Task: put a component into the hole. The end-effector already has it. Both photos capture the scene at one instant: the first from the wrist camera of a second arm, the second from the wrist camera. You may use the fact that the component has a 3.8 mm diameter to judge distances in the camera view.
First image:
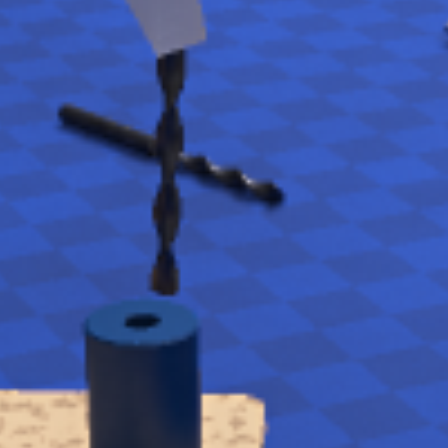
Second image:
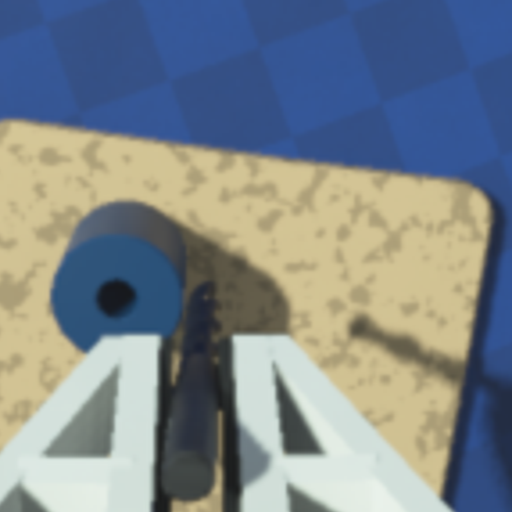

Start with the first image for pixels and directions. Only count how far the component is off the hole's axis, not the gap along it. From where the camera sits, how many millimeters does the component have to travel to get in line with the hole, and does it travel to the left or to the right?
3 mm, to the left
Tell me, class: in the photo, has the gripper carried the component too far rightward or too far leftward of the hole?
It has carried it too far rightward.
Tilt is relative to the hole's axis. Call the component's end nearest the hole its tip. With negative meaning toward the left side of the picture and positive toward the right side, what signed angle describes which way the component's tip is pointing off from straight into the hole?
-3°
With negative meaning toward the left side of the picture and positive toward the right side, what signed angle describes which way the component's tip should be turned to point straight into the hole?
+3°
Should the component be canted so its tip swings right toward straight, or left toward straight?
Right
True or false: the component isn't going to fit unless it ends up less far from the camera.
False
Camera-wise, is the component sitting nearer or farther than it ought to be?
nearer
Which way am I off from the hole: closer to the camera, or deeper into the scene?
Closer to the camera.
